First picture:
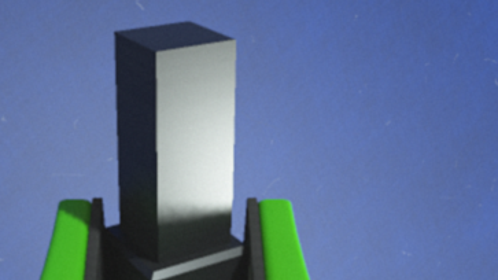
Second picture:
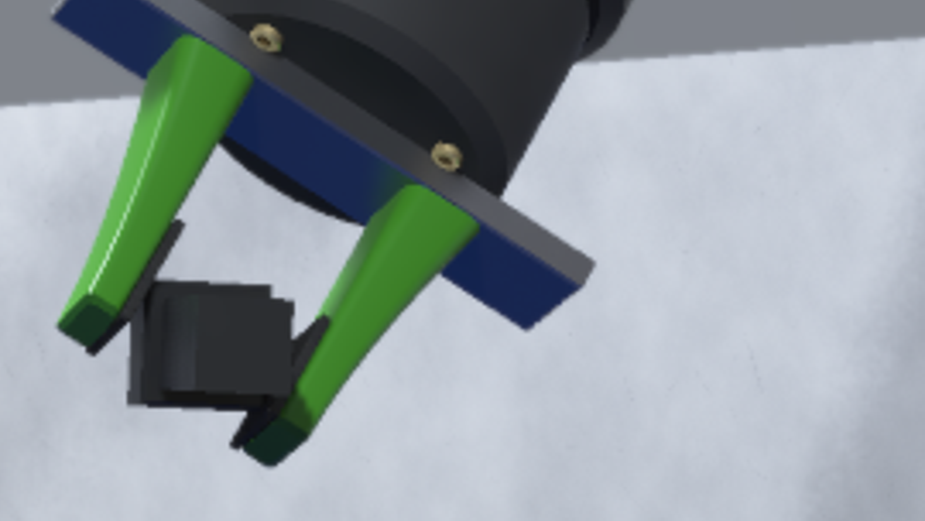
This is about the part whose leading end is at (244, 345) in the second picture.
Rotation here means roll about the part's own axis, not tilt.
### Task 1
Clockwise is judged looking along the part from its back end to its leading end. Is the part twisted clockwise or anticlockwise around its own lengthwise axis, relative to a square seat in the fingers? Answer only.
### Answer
Clockwise
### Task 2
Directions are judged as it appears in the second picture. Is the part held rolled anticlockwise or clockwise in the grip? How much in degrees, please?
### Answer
Anticlockwise, 30 degrees
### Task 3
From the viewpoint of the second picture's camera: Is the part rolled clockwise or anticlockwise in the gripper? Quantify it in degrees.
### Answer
Anticlockwise, 30 degrees
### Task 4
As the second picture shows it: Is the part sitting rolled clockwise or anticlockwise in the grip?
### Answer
Anticlockwise
